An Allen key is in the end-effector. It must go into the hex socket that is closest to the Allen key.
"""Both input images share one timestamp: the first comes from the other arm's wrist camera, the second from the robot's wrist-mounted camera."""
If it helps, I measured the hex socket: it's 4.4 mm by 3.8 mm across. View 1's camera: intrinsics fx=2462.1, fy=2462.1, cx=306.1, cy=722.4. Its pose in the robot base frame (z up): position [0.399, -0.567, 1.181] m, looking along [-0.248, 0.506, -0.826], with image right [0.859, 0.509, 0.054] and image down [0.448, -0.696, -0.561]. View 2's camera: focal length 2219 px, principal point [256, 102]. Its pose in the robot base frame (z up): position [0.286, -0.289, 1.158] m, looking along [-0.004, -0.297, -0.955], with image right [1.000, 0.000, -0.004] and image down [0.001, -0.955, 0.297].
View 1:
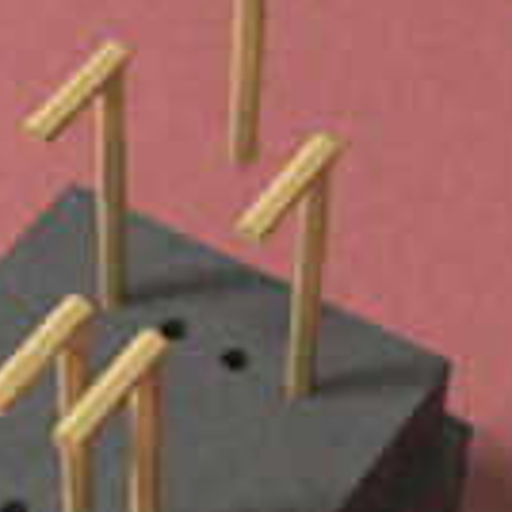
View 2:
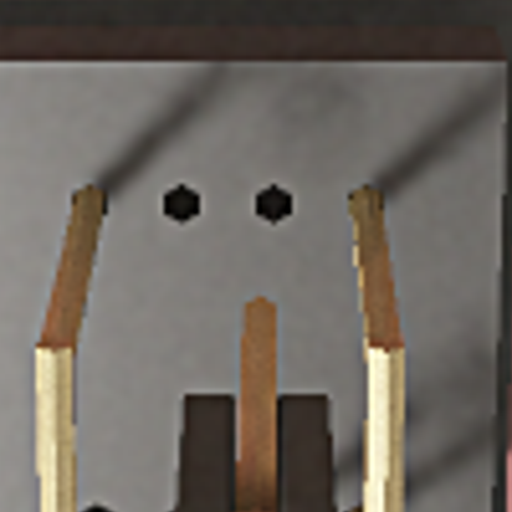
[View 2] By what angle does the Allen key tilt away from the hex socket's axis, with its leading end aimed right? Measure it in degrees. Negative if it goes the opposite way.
0
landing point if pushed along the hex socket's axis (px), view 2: [260, 190]
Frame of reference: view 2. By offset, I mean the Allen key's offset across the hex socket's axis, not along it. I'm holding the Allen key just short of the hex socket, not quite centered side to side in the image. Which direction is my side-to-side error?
Leftward.
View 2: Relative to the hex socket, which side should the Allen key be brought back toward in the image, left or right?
Right
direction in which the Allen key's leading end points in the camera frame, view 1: [-0.06, 0.58, 0.81]
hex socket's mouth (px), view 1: [236, 359]
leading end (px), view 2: [260, 312]
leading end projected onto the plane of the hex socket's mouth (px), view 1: [233, 347]
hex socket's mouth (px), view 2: [273, 204]
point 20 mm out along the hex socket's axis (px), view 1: [241, 251]
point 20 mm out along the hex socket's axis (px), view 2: [274, 273]
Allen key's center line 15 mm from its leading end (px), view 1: [247, 62]
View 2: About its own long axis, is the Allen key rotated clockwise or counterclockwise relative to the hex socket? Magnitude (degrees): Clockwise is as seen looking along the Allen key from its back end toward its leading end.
Can't tell exactly from this view: somewhere between 19° clockwise and 19° counterclockwise. I'd look again from closer, or from another side.
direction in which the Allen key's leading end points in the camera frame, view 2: [0.01, -0.27, 0.96]
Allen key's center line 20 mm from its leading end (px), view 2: [258, 400]
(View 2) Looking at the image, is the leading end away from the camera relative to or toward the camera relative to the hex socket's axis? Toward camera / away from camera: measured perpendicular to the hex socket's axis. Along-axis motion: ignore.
toward
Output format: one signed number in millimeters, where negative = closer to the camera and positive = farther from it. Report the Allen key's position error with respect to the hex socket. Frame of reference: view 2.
-2
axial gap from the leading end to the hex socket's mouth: 34 mm
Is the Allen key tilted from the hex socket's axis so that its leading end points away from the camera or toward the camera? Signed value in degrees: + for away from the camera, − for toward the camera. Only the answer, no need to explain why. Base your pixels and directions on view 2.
1
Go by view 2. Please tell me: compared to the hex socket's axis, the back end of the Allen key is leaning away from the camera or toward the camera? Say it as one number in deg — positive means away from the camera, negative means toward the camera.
-1
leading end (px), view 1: [242, 159]
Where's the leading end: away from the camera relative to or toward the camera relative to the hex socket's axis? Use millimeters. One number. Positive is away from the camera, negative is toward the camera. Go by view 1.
2
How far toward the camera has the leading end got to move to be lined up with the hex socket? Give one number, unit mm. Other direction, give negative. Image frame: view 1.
2
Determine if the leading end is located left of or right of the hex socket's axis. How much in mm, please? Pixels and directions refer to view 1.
0 mm
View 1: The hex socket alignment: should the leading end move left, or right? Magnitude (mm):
0 mm
